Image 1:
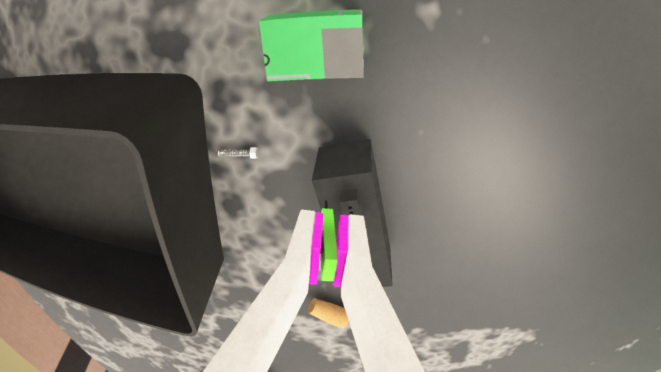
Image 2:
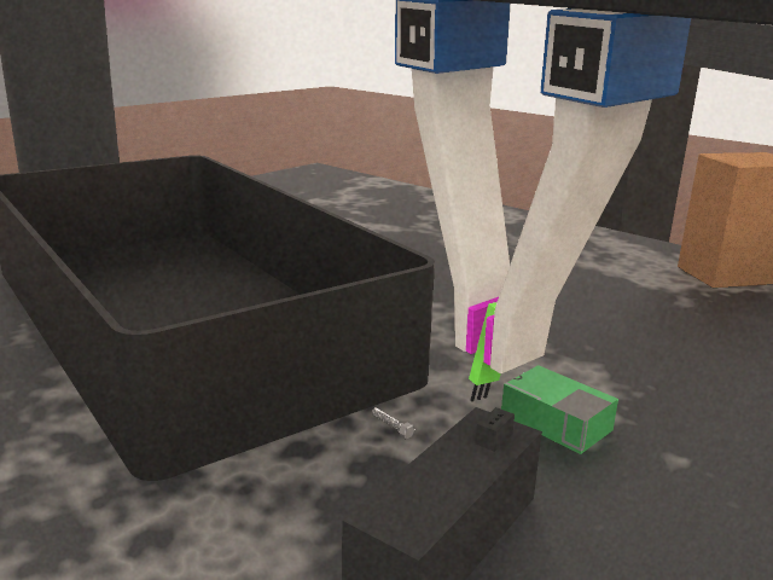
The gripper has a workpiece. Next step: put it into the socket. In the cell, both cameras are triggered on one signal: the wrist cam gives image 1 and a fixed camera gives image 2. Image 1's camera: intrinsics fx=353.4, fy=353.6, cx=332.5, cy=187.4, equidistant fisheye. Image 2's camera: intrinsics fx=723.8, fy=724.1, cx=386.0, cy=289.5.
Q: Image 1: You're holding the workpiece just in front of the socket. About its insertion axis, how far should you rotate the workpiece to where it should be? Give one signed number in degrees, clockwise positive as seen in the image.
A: -20°
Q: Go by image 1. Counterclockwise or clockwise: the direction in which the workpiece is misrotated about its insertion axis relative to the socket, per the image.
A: clockwise
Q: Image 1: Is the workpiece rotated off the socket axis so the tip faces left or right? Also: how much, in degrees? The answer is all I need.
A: left, 7 degrees
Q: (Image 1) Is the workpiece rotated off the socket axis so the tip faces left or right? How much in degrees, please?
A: left, 7 degrees
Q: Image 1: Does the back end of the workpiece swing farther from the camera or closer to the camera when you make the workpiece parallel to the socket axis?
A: farther
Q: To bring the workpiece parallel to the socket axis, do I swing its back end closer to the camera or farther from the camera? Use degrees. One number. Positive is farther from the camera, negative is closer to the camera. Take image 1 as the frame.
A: +5
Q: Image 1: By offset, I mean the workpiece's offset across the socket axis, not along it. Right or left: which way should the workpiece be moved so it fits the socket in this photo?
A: right
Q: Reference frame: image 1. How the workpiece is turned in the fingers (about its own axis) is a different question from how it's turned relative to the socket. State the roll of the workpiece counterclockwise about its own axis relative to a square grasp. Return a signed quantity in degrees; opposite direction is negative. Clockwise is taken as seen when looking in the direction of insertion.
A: -2
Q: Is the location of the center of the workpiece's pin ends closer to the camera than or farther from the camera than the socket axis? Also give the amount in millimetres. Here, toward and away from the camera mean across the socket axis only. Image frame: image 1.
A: closer, 2.3 mm
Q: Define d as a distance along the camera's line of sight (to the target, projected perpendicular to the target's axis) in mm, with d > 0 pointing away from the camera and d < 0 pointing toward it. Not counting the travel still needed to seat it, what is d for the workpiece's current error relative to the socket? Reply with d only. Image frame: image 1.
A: -2.3
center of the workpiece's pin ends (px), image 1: (325, 207)
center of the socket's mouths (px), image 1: (351, 213)
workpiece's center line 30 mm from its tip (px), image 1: (329, 268)
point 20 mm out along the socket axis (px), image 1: (348, 254)
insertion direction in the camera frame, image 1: [0.08, -0.60, 0.80]
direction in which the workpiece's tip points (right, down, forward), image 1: [-0.06, -0.53, 0.85]
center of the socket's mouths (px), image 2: (496, 418)
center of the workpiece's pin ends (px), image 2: (478, 399)
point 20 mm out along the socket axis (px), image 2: (502, 355)
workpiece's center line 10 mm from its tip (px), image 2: (486, 370)
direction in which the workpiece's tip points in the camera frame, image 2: [-0.18, 0.89, 0.41]
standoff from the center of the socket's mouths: 1.0 mm
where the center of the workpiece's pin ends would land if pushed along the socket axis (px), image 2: (478, 402)
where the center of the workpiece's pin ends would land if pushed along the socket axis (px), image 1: (325, 205)
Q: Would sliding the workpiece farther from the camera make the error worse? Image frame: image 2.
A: Yes
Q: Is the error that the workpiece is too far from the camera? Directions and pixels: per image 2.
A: Yes
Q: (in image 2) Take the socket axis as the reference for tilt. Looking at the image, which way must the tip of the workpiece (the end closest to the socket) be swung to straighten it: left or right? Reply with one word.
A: right
